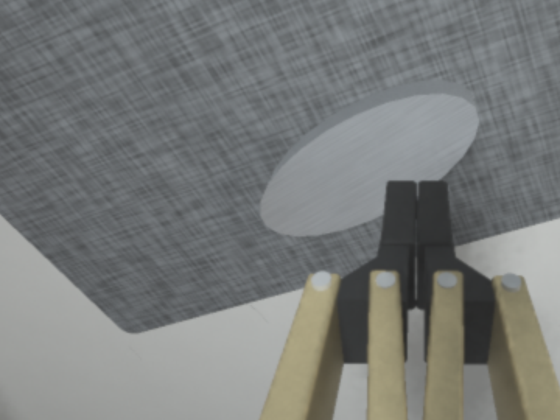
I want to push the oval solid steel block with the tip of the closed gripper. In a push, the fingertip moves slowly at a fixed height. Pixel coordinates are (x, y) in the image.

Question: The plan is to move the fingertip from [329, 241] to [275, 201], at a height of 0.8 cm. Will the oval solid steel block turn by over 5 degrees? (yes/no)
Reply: yes
